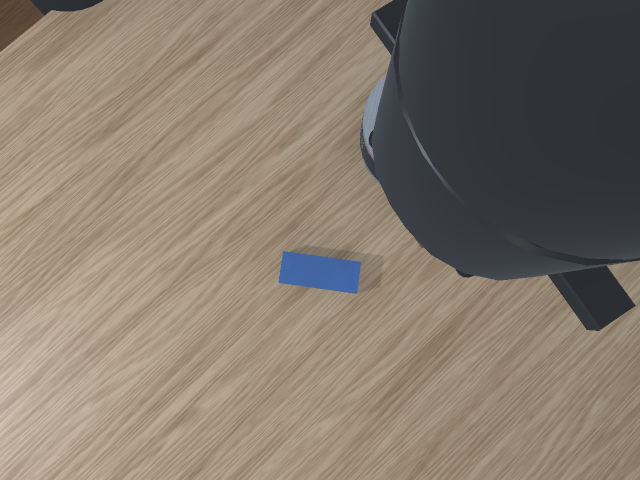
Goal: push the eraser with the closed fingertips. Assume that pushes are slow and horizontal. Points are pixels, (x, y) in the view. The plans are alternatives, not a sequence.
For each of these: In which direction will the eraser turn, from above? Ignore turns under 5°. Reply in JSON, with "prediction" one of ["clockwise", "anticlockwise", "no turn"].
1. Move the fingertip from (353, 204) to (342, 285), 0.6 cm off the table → {"prediction": "clockwise"}
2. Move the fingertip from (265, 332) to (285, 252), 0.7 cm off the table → {"prediction": "clockwise"}
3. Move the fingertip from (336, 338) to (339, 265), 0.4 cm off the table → {"prediction": "anticlockwise"}
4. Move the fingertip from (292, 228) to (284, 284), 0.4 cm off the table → {"prediction": "anticlockwise"}
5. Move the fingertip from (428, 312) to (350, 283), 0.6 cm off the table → {"prediction": "no turn"}
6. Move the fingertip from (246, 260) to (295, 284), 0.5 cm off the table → {"prediction": "anticlockwise"}
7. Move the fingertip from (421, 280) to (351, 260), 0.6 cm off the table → {"prediction": "anticlockwise"}
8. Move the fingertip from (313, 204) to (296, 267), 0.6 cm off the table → {"prediction": "anticlockwise"}
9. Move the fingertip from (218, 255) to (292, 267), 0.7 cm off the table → {"prediction": "no turn"}
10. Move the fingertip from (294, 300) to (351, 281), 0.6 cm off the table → {"prediction": "anticlockwise"}
